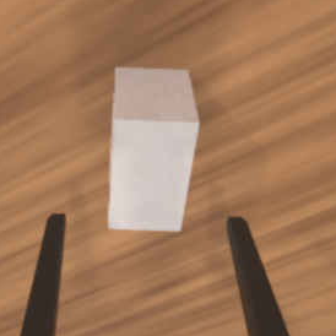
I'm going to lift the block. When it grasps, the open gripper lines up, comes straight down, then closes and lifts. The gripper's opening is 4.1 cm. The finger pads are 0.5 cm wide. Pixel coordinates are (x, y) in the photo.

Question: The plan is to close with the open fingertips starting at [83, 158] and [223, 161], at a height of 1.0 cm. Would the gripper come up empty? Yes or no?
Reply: No
